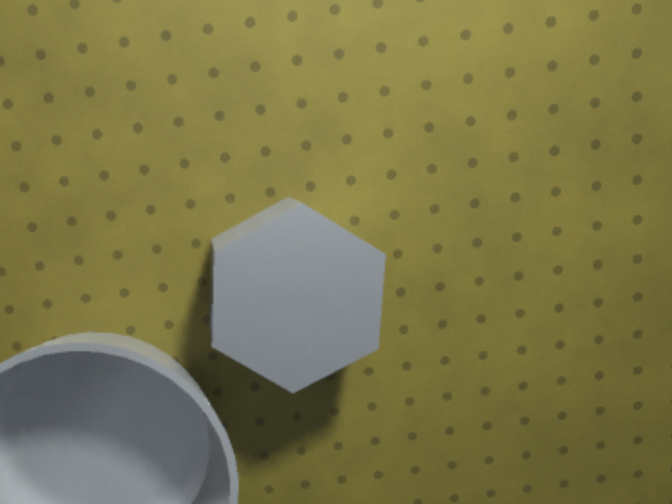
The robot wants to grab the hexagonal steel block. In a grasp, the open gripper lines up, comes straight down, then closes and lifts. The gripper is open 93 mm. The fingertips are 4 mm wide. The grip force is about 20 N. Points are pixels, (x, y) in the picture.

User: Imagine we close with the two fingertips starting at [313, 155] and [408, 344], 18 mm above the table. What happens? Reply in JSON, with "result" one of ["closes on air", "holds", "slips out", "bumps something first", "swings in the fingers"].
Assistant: {"result": "slips out"}
